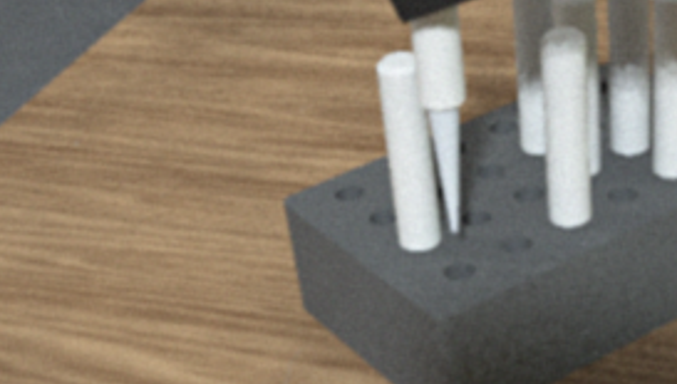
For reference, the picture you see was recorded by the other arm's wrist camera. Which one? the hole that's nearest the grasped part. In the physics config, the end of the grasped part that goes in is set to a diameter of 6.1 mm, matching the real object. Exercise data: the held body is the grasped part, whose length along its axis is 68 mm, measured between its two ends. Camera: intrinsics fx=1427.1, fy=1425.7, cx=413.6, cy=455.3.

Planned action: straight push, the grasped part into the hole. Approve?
Yes. It's lined up and straight, so guide it straight in.
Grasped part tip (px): [454, 230]
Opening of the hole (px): [460, 271]
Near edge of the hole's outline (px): [460, 279]
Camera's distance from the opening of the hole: 29.1 cm
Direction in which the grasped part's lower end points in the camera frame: [0.10, 0.76, 0.64]
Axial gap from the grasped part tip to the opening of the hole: 9.7 mm
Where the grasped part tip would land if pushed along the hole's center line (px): [459, 271]
